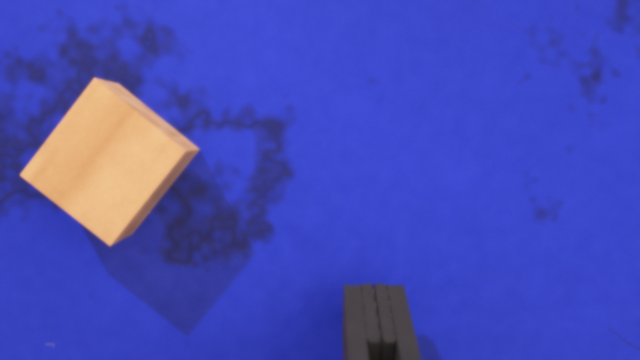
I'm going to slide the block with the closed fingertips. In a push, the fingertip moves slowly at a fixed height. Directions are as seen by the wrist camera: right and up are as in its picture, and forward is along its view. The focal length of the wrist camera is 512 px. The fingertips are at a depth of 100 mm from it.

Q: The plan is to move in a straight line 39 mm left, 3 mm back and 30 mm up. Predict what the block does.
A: It slides, and turns counterclockwise by about 30° (seen from above).

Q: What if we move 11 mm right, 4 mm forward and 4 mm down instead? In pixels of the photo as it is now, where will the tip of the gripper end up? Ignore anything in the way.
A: (423, 327)
